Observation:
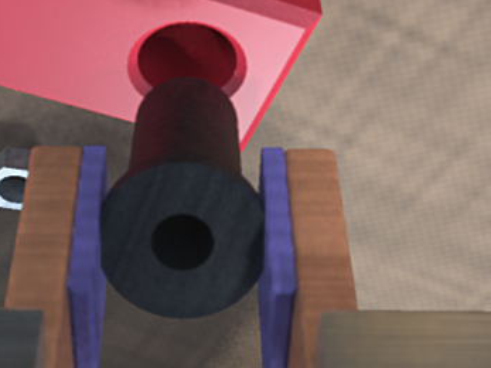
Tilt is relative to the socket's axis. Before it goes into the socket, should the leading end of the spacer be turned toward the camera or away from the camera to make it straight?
toward
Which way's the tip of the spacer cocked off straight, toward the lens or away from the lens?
Away
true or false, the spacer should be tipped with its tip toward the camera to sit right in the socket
true
